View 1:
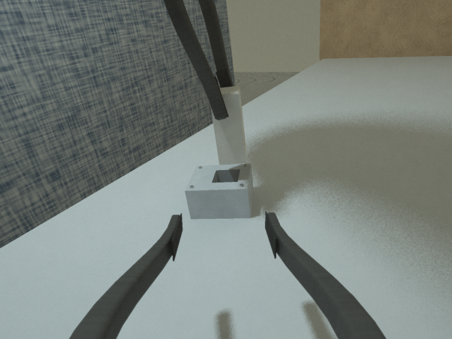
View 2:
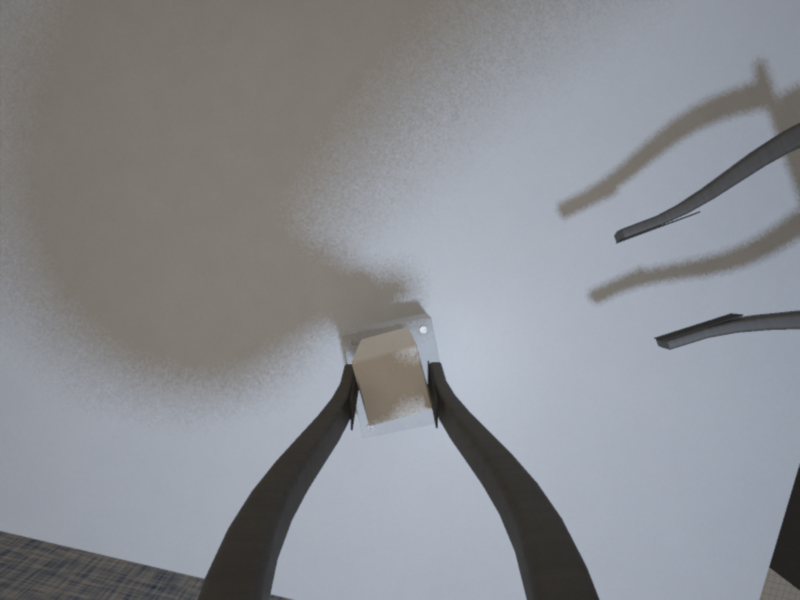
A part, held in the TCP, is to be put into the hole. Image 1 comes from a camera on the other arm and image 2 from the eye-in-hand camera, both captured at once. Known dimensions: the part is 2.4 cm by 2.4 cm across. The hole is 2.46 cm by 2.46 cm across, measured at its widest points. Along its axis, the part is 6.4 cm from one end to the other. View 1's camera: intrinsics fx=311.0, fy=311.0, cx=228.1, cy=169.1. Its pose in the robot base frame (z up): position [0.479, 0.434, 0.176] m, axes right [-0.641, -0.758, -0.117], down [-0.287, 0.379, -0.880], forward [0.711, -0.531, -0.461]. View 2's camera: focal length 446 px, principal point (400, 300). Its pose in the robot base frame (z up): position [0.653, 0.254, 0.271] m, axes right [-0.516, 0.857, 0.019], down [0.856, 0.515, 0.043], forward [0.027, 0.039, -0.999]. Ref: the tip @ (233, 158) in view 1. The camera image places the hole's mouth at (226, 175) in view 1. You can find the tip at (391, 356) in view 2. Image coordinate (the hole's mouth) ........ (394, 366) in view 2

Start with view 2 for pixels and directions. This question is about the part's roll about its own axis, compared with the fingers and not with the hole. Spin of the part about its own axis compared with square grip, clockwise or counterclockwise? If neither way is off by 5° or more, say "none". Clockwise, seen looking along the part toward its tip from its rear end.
Counterclockwise
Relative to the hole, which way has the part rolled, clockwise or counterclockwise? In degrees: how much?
Counterclockwise, 4°
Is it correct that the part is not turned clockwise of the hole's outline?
Yes
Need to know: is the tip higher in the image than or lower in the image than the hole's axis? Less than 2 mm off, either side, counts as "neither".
Higher
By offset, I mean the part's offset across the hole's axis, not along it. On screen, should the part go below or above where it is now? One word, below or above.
below
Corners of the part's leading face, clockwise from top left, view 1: (222, 154), (245, 152), (245, 163), (220, 165)
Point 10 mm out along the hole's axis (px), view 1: (225, 166)
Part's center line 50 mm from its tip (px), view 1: (226, 106)
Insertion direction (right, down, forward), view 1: [0.12, 0.88, 0.46]
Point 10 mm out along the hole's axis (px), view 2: (394, 370)
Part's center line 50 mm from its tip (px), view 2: (392, 377)
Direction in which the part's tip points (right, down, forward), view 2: [-0.03, -0.04, 1.00]
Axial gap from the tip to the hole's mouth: 0.0182 m
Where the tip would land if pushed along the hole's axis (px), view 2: (391, 350)
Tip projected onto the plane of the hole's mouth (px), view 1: (235, 175)
